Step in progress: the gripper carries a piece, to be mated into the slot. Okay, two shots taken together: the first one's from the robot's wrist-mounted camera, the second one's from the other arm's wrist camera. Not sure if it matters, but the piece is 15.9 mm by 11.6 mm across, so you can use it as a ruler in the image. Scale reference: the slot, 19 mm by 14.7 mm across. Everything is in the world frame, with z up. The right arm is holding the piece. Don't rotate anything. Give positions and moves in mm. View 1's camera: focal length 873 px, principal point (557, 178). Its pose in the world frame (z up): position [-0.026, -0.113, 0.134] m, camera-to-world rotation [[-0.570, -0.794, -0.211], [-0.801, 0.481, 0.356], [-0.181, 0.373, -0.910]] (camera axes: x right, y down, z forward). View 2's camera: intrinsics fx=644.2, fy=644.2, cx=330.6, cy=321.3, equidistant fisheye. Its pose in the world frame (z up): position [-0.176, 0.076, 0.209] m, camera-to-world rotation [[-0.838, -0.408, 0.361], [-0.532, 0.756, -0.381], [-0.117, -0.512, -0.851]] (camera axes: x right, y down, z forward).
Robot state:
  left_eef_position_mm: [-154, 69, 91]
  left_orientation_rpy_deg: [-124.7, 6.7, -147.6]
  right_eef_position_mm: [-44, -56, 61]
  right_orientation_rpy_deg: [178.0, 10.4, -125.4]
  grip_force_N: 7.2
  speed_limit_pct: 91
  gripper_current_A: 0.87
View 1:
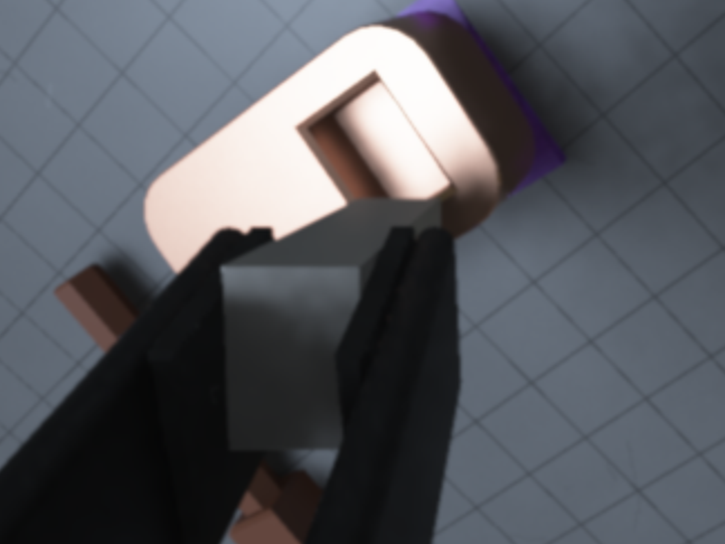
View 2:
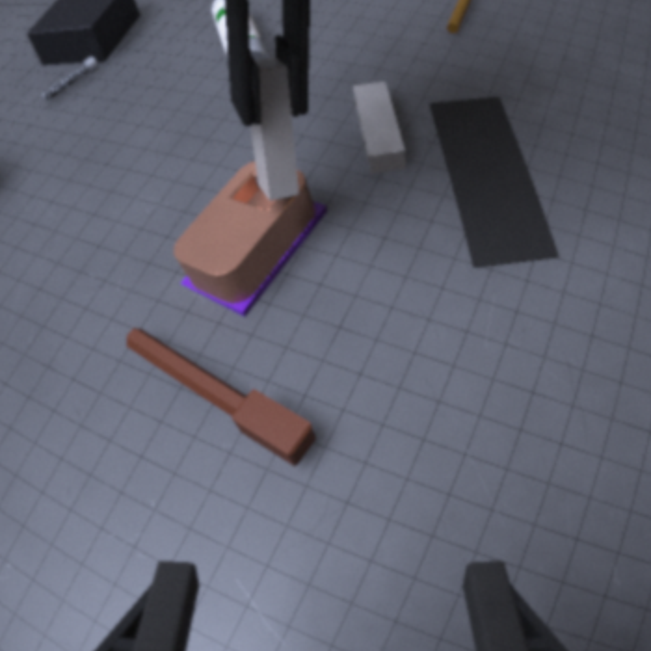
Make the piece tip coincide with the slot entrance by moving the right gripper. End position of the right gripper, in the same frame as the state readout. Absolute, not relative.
[-31, -57, 53]
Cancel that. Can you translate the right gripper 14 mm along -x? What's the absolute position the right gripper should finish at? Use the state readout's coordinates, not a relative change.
[-58, -56, 61]
